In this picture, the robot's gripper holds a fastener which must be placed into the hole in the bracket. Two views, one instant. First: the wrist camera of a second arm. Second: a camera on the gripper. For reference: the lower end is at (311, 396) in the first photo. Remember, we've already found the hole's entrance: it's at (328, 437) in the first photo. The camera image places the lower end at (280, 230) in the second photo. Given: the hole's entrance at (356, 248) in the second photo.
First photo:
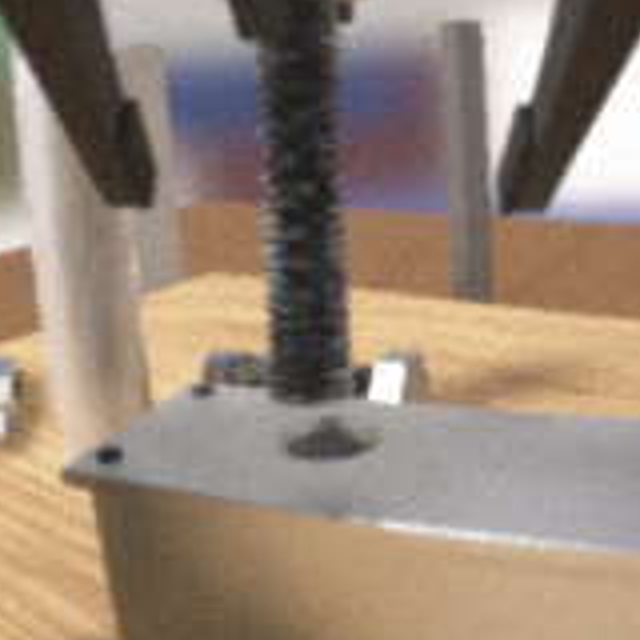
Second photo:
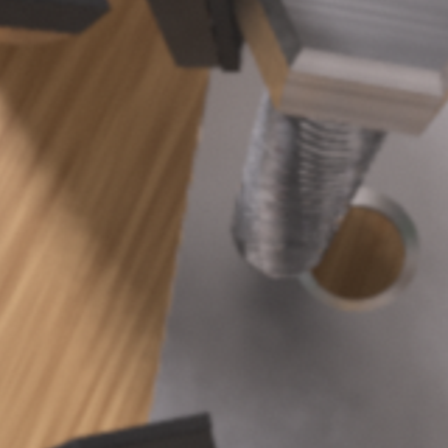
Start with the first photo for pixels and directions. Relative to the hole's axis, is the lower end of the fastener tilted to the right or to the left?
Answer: Left
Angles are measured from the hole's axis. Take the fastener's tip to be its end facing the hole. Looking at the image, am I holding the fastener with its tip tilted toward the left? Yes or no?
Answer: Yes
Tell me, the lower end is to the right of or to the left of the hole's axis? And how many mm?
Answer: 2 mm left
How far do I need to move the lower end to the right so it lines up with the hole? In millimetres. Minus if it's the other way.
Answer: +2
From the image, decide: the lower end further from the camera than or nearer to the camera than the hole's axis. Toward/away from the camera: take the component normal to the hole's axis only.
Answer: Nearer
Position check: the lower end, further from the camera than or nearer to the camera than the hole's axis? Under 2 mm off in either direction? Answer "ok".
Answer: Nearer
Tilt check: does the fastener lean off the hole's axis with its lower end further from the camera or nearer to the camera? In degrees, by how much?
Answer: 7° nearer
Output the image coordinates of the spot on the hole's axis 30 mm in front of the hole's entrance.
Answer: (313, 239)
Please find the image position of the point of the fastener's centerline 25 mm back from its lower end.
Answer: (304, 211)
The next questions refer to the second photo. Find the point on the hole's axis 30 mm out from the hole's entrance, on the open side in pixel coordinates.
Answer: (370, 160)
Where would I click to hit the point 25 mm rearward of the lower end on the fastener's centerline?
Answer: (310, 151)
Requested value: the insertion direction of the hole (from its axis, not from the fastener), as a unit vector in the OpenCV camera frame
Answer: [-0.06, 0.40, 0.91]
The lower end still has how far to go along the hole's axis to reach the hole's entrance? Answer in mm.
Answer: 10 mm
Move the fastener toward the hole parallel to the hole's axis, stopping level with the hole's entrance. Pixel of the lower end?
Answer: (281, 256)
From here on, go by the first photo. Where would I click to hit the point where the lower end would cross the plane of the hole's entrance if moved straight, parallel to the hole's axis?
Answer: (316, 465)
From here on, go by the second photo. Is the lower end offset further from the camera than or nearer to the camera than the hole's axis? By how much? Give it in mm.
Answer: 2 mm nearer
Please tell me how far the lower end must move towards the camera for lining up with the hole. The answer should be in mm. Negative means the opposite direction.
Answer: -2
